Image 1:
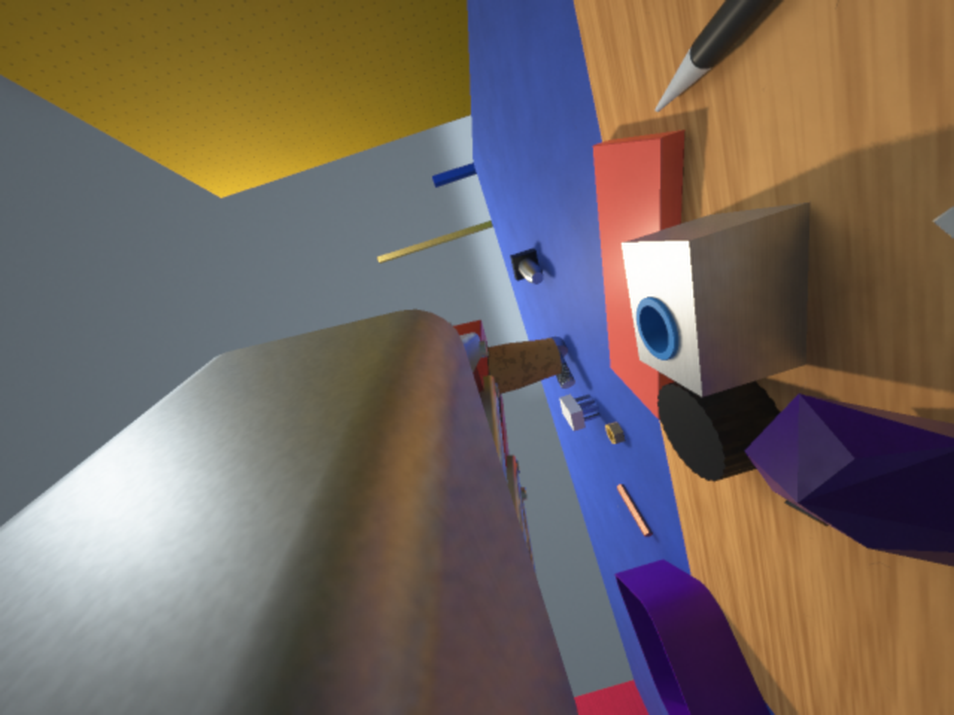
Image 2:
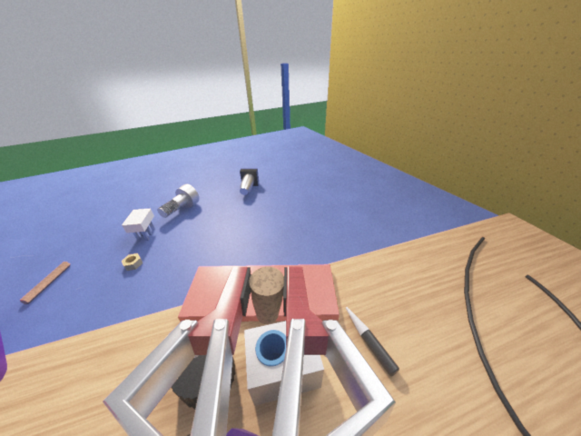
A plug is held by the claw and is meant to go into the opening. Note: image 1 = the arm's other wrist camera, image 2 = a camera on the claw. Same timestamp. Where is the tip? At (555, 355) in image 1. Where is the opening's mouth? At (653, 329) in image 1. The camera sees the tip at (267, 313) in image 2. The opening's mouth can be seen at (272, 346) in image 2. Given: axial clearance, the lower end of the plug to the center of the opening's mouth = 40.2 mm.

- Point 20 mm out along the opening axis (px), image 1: (605, 344)
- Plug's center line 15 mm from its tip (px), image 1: (520, 364)
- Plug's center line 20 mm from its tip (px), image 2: (267, 296)
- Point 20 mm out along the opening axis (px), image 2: (270, 333)
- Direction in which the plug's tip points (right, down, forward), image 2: [-0.06, 0.80, 0.60]
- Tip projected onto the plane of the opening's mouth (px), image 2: (271, 341)
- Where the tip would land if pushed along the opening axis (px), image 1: (647, 326)

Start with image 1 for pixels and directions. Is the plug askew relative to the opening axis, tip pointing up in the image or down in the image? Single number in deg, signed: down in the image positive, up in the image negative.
3.8

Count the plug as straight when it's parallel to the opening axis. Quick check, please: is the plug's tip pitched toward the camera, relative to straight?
No

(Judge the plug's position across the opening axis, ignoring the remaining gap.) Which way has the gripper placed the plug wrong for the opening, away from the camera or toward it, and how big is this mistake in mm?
Away from the camera, 4 mm.

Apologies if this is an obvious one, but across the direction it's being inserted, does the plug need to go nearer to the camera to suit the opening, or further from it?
nearer
